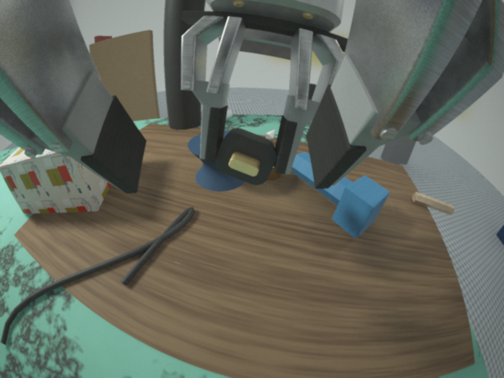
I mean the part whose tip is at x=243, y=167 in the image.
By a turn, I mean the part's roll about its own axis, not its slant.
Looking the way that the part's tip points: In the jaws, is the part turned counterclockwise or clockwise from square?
counterclockwise

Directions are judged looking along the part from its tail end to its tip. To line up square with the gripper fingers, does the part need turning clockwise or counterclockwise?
clockwise
